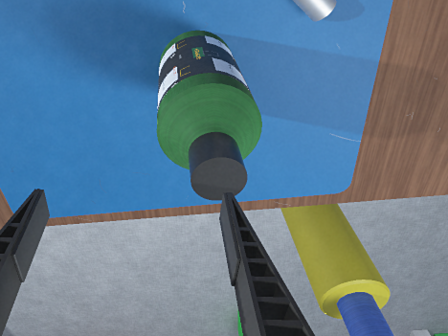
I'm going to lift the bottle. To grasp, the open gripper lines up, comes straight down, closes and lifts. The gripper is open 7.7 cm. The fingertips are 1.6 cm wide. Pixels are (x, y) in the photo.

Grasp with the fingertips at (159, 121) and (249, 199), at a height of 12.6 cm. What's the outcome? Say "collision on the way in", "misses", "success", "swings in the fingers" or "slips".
success
